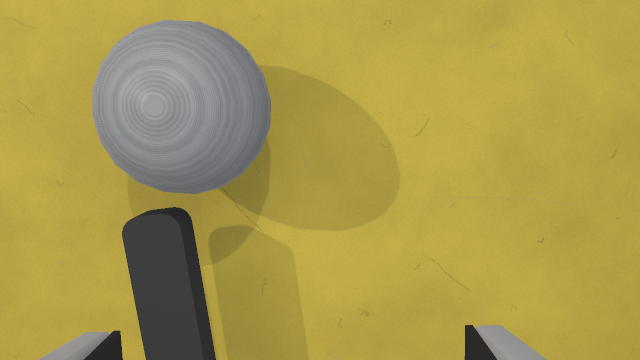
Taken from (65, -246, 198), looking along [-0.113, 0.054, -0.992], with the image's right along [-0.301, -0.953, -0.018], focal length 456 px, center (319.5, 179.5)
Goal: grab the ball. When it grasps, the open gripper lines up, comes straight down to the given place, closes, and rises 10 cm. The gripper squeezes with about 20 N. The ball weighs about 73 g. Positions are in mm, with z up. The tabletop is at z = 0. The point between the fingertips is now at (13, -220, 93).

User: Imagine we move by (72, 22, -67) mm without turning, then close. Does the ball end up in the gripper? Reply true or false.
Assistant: true
